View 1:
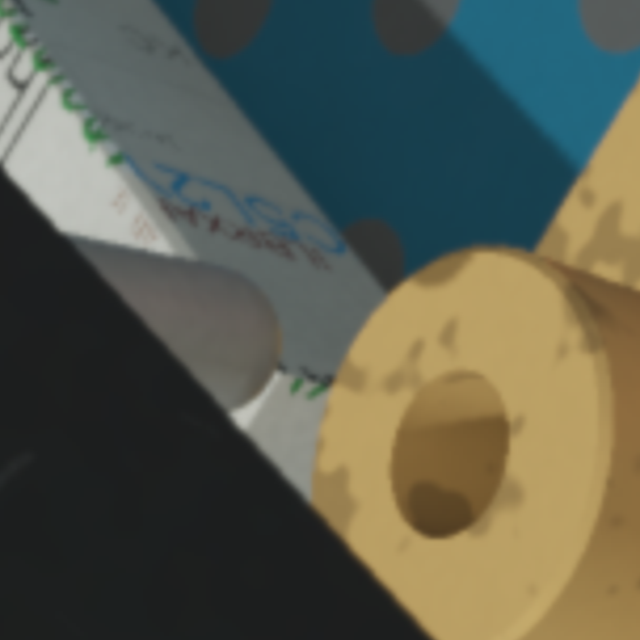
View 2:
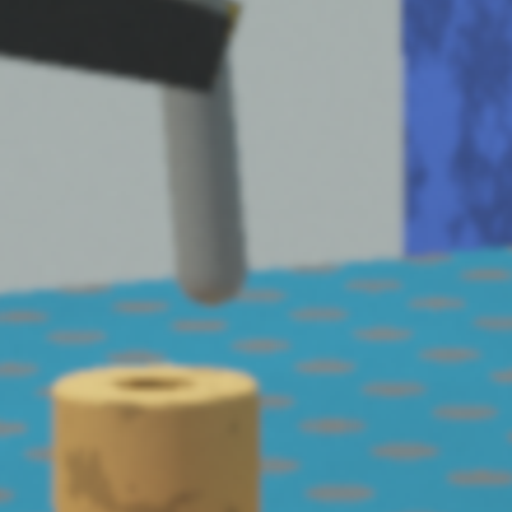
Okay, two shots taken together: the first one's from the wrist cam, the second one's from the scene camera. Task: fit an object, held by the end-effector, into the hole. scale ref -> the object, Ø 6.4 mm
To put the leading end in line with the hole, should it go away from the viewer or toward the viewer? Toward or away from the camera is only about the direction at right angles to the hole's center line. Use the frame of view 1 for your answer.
Toward

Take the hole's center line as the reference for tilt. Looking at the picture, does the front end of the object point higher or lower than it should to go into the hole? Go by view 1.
higher

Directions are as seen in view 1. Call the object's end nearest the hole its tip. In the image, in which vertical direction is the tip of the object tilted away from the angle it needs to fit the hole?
Up

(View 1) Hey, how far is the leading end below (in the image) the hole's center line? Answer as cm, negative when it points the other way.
-0.2

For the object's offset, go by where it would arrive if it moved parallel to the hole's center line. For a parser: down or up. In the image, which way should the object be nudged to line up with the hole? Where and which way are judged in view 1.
down
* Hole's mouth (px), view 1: (448, 453)
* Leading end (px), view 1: (262, 352)
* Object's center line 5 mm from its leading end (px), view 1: (170, 333)
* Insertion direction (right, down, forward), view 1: [0.86, 0.31, 0.41]
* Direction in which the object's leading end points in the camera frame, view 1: [0.86, 0.23, 0.46]
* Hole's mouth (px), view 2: (155, 383)
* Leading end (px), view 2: (214, 305)
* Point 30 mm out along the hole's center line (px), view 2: (150, 44)
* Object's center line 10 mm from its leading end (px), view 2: (205, 192)
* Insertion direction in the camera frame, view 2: [0.02, 0.99, 0.11]
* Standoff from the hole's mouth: 0.7 cm
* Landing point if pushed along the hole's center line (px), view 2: (216, 383)
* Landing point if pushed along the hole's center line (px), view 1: (386, 390)

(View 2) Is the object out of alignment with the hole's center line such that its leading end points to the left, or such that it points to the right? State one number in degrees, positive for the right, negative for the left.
3.9
